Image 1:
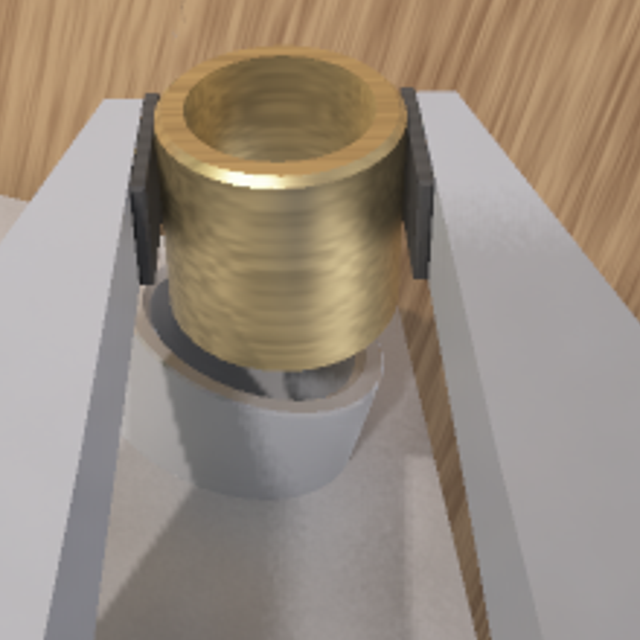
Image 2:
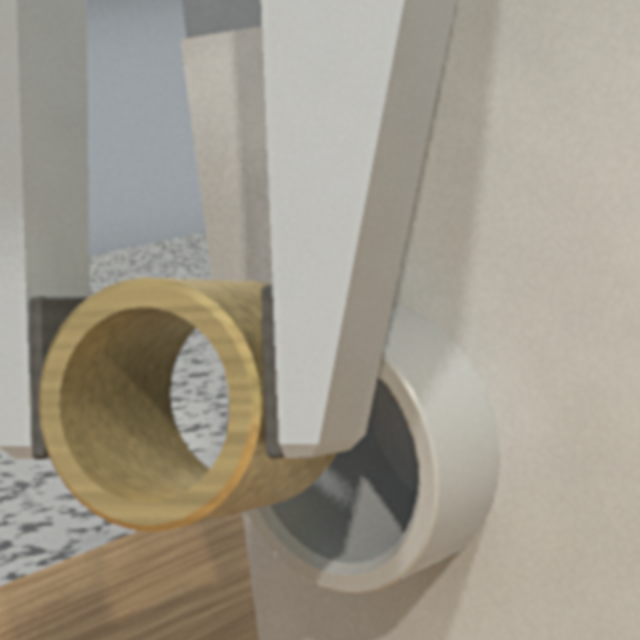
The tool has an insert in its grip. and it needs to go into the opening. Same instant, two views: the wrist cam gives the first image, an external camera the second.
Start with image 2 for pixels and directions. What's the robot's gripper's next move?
Swing the insert's rear end 4.3° down in the image and 20.5° farther from the camera, pivoting on its leading end. Move the insert 10.8 mm down in the image and 3.7 mm farther from the camera. Then push it straight in.
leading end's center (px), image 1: (283, 285)
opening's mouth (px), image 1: (255, 321)
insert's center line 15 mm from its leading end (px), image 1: (281, 186)
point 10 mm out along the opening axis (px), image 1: (277, 259)
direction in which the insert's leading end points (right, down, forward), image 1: [0.03, 0.86, 0.51]
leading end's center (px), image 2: (247, 393)
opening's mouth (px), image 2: (324, 457)
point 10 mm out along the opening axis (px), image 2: (272, 477)
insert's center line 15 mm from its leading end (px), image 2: (190, 399)
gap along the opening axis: 13.2 mm
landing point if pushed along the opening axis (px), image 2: (317, 371)
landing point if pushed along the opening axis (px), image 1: (252, 373)
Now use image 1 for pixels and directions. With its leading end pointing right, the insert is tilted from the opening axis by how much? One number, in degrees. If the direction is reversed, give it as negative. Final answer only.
15.8
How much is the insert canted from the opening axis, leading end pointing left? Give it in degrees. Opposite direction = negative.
-15.8
